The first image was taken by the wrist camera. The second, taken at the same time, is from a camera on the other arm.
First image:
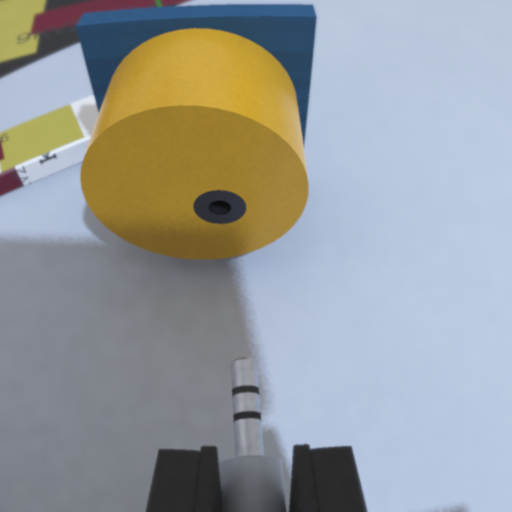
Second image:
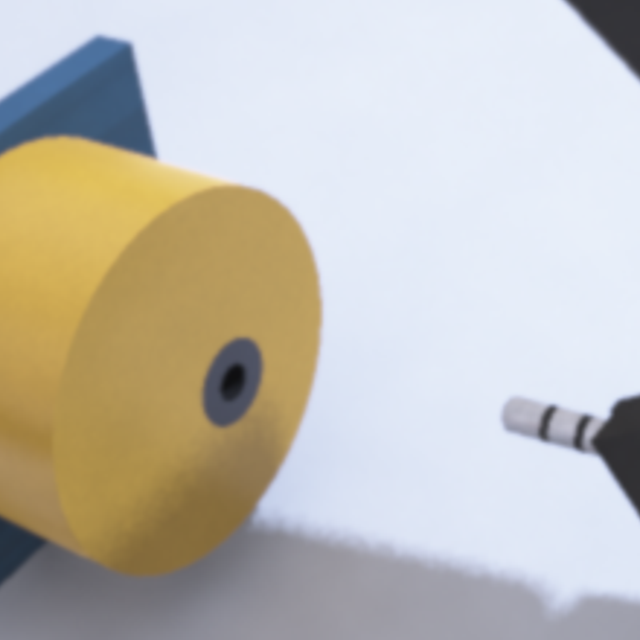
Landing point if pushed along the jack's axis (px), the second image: (250, 323)
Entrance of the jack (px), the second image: (232, 382)
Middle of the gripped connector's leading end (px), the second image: (507, 412)
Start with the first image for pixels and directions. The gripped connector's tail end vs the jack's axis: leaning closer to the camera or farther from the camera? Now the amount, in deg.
2° closer
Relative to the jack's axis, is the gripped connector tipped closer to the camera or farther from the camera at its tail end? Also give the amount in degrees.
2° closer
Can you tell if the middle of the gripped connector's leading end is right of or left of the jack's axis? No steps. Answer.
Right
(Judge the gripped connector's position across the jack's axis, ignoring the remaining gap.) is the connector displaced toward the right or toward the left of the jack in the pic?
toward the right
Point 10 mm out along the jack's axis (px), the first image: (218, 254)
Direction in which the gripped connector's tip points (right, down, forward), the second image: [-0.88, -0.23, 0.42]
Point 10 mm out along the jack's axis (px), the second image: (310, 411)
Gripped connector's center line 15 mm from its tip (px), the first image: (250, 469)
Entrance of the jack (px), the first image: (219, 207)
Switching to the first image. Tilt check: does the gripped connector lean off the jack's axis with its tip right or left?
Left
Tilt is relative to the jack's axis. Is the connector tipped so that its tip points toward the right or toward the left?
Its tip points toward the left.
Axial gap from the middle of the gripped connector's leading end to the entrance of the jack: 30.5 mm
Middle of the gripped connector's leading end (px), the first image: (243, 360)
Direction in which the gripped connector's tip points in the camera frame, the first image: [-0.06, -0.73, 0.68]
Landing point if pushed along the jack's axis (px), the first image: (242, 190)
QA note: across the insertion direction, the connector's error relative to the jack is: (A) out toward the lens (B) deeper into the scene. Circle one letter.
A
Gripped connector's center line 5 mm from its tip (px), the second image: (555, 425)
